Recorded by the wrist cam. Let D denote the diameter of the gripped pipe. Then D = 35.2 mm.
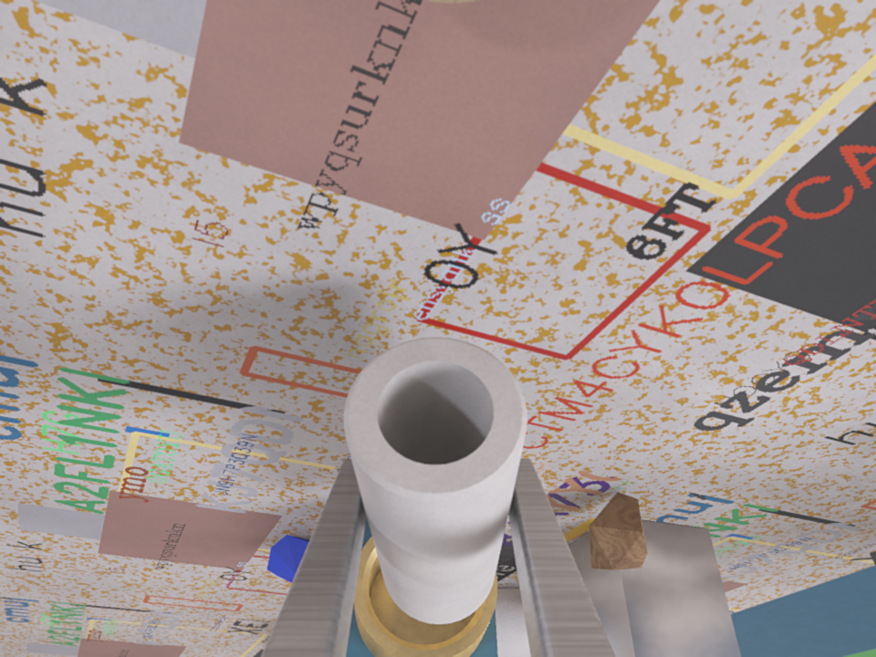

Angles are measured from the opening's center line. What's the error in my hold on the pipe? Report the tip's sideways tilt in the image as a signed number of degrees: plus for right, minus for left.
3°
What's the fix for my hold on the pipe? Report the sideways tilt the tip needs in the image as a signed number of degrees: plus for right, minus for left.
-3°
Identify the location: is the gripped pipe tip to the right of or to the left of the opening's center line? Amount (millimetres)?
right, 3.4 mm
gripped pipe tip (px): (438,564)
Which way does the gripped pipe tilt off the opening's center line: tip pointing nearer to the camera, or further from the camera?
further
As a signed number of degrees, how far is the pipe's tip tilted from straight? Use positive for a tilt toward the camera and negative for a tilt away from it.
-2°
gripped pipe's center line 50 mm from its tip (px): (437,506)
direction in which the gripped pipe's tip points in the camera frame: [0.01, 0.57, 0.82]
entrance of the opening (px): (425,582)
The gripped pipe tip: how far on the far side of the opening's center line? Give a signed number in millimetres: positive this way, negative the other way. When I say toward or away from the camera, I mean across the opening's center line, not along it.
-0.7
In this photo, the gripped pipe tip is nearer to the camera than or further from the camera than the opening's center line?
nearer
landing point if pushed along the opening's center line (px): (434,586)
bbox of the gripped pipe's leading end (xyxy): [382, 509, 495, 623]
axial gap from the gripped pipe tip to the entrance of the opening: 24.0 mm
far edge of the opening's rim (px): (434,528)
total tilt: 4 deg
